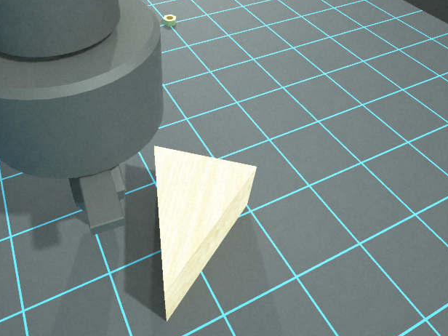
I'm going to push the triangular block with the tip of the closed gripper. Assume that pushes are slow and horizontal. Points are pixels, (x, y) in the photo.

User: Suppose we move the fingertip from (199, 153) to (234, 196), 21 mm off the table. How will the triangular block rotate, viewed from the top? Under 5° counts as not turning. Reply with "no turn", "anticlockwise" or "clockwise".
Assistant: clockwise

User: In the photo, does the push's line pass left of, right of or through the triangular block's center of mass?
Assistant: Right of it

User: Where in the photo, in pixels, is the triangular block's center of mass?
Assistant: (192, 213)

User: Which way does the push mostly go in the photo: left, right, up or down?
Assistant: down
